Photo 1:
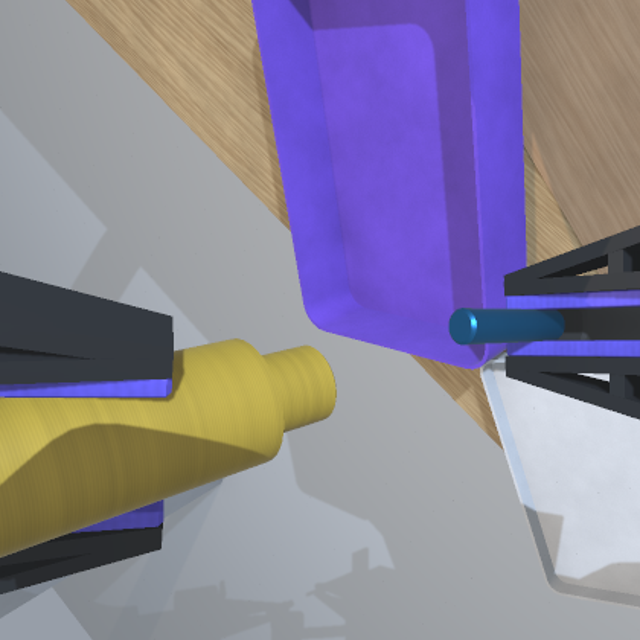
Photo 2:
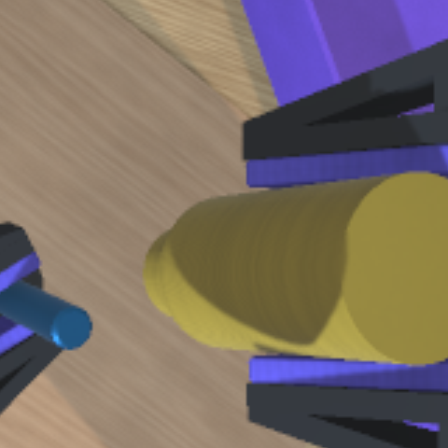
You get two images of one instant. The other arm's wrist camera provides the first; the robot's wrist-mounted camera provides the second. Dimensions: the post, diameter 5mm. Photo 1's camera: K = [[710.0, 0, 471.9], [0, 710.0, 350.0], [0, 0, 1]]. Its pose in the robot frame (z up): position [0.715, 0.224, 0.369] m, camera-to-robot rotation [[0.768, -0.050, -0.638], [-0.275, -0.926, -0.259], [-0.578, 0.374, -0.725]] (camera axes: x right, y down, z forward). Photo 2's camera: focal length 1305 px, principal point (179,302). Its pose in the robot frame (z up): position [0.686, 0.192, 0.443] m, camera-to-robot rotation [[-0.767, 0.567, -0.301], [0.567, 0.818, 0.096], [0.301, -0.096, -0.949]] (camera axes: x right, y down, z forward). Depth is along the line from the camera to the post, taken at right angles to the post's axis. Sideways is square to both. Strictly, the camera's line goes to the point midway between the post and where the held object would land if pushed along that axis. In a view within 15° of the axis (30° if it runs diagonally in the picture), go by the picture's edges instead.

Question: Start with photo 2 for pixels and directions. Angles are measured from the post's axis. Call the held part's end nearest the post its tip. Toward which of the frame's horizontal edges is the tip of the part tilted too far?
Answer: Toward the bottom edge

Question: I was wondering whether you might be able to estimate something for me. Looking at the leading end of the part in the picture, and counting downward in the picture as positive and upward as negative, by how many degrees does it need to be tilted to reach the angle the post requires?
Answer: -9°

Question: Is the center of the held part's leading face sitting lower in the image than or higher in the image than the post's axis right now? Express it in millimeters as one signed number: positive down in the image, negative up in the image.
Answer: -10.1

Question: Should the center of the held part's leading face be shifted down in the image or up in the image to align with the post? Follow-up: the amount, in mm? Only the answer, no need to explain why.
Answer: down, 10.1 mm

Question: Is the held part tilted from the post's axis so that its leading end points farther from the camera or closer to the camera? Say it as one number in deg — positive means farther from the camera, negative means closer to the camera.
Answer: 5

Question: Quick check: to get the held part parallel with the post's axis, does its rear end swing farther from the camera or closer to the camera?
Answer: farther
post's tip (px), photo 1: (460,326)
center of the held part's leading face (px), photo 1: (314,382)
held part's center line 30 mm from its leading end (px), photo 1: (42,459)
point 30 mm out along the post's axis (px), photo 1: (268,329)
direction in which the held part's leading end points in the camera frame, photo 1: [0.67, -0.20, 0.71]
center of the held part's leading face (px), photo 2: (183,273)
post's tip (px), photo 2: (73,329)
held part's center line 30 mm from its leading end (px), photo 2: (355,269)
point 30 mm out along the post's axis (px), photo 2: (204,395)
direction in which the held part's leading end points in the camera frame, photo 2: [-0.46, -0.01, 0.89]
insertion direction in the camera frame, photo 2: [-0.48, -0.19, 0.86]
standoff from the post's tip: 18.4 mm
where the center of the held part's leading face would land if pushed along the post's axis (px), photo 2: (105,245)
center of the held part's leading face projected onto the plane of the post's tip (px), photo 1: (419,373)

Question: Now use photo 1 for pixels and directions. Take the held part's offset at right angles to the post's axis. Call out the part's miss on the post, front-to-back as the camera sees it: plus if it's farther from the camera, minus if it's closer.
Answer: +8.0 mm
